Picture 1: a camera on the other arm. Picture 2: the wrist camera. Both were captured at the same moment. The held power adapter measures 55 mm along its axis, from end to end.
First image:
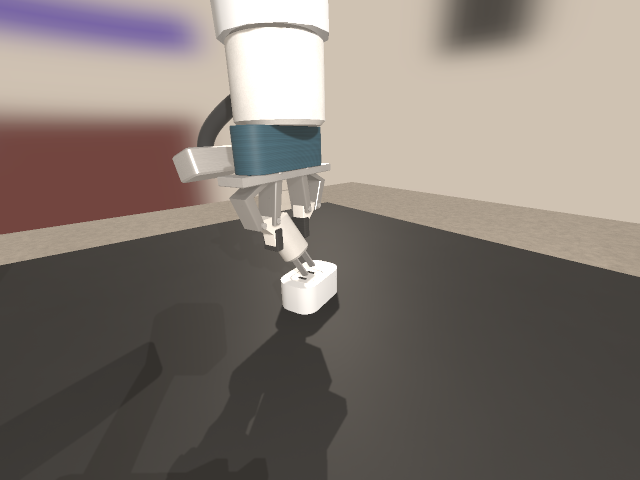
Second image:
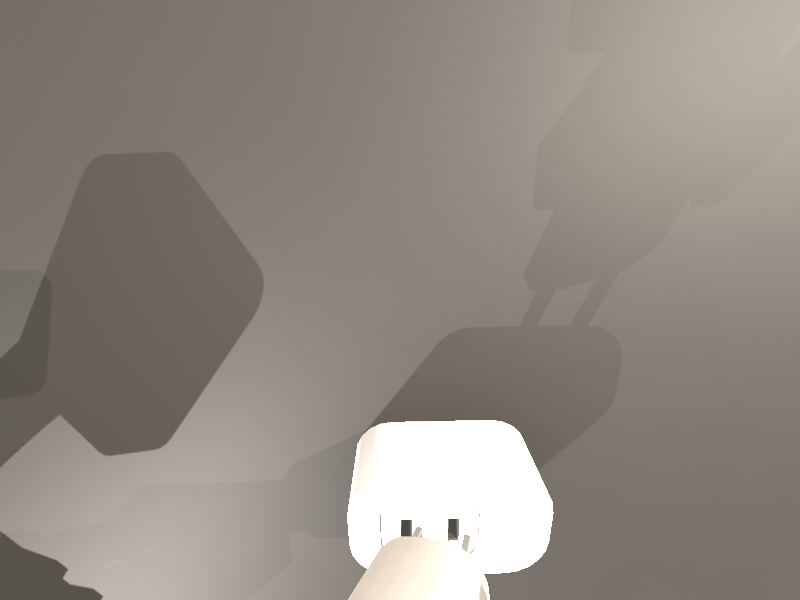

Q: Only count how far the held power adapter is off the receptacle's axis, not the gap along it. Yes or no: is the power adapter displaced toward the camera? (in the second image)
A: No
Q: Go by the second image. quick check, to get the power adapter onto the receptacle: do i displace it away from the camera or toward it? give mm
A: toward the camera, 1.2 mm
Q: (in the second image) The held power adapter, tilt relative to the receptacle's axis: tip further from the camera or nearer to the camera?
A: Further
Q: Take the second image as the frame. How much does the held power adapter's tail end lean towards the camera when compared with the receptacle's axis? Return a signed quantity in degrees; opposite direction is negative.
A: 28
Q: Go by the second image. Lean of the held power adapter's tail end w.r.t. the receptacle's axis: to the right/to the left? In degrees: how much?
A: 13° left
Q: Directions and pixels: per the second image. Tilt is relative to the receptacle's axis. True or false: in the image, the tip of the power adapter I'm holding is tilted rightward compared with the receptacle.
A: True
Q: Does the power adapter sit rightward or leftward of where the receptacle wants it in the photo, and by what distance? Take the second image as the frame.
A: Rightward, 3.1 mm
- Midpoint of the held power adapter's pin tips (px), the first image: x=309, y=270
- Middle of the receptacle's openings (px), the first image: x=306, y=275
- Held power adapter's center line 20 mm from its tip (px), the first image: x=296, y=252
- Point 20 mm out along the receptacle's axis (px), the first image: x=305, y=253
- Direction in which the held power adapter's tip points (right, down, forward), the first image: [0.53, 0.80, 0.28]
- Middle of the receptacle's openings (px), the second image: x=429, y=530
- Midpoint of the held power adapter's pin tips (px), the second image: x=442, y=543
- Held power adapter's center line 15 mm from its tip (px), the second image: x=432, y=574
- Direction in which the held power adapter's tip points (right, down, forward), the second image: [0.26, 0.13, 0.96]
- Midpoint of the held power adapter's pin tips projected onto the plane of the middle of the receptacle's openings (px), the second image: x=441, y=532
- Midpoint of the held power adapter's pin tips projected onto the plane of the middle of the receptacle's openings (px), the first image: x=309, y=274
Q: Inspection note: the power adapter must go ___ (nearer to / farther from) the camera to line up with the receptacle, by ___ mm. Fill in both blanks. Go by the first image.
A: Nearer to, 2.1 mm
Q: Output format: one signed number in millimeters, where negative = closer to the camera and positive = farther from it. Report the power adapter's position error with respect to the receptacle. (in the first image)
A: 2.1
